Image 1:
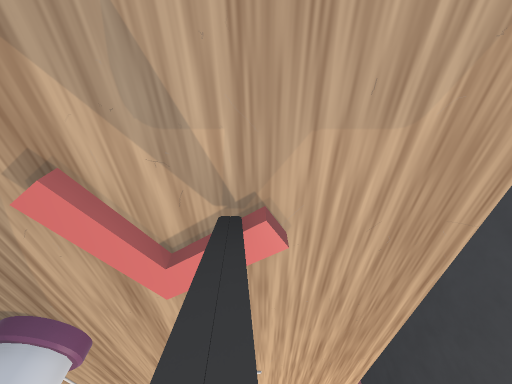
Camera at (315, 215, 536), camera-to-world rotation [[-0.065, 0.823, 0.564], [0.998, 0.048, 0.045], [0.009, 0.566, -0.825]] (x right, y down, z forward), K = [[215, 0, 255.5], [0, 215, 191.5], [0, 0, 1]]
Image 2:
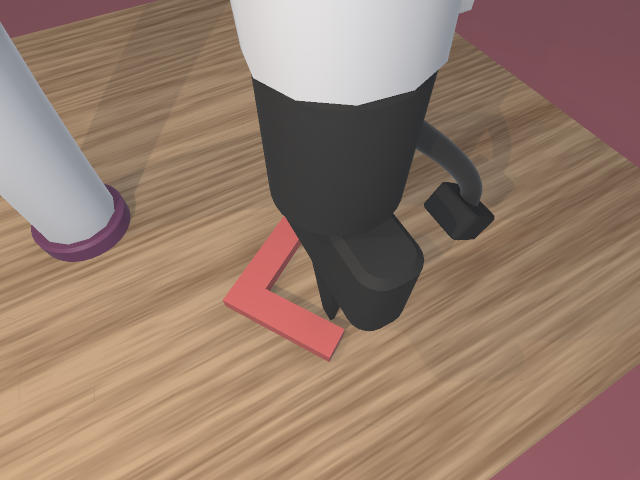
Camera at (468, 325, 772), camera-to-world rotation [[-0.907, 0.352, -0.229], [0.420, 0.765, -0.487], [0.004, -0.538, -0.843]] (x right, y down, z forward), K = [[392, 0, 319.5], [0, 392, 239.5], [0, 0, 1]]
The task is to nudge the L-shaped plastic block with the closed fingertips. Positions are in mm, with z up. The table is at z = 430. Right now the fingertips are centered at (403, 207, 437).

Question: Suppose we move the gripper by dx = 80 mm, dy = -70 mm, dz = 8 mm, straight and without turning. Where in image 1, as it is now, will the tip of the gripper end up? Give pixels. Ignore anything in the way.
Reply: (139, 298)

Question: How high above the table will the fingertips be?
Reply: 15 mm

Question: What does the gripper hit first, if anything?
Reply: The L-shaped plastic block

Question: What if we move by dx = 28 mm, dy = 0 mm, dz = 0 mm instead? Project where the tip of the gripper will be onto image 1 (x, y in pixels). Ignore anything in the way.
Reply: (230, 248)

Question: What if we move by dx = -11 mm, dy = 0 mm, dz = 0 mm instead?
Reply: (230, 204)
